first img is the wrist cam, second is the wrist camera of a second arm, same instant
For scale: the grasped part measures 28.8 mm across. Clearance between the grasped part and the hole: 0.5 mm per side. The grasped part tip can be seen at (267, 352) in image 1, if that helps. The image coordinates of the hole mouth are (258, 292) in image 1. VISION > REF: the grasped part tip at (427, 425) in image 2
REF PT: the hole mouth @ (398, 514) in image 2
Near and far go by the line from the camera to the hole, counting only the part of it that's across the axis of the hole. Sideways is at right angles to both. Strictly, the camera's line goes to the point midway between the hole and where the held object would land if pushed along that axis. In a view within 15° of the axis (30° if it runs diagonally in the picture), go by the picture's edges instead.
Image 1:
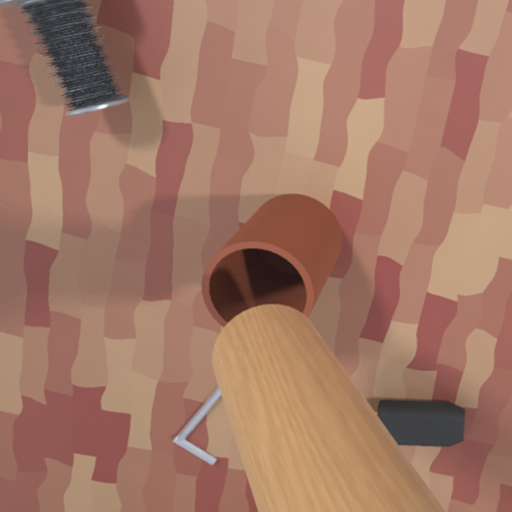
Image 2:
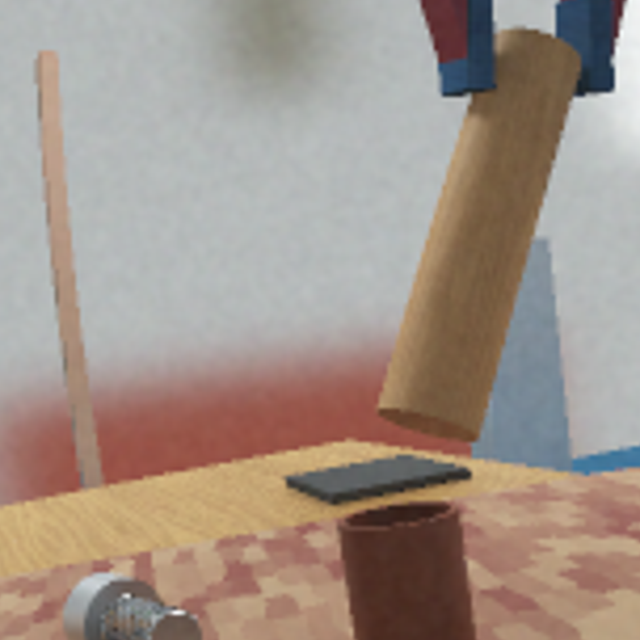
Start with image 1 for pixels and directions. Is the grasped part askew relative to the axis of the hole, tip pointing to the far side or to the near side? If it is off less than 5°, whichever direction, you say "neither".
Far side

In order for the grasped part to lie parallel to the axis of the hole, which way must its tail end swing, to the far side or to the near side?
Far side

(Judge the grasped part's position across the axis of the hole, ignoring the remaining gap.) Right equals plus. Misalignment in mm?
11 mm

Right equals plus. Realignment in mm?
-11 mm

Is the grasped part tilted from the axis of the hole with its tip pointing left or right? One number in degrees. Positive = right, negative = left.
-20

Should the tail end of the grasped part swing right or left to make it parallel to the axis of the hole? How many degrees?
Left, 20°

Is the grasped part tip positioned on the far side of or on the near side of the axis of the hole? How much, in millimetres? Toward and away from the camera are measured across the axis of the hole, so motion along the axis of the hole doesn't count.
Far side, 1 mm

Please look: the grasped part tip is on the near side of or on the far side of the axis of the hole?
Far side
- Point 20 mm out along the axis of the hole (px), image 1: (236, 323)
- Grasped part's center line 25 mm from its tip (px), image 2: (451, 338)
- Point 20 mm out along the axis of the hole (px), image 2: (388, 442)
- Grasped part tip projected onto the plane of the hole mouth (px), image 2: (438, 510)
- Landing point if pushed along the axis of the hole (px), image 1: (288, 314)

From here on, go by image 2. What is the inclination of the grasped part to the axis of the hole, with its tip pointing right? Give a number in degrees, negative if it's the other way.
-22

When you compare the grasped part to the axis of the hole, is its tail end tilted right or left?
Right
